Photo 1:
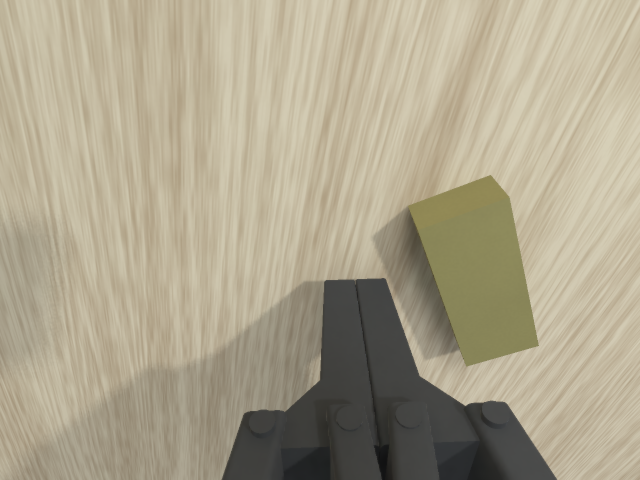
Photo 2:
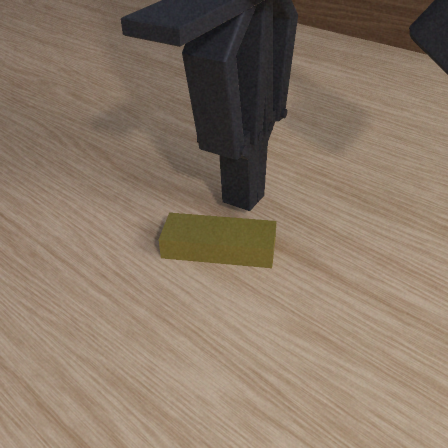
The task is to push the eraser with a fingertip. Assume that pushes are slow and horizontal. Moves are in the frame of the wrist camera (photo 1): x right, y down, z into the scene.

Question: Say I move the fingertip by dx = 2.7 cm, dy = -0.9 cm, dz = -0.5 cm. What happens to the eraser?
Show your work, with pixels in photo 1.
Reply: The push goes from [354, 302] to [461, 268].
In photo 1, it goes mostly right.
The center of mass is at [477, 280].
The push's line passes above the center of mass.
Pushing right, above the center of mass, turns it clockwise.
Answer: It slides, and turns clockwise by about 20° (seen from above).
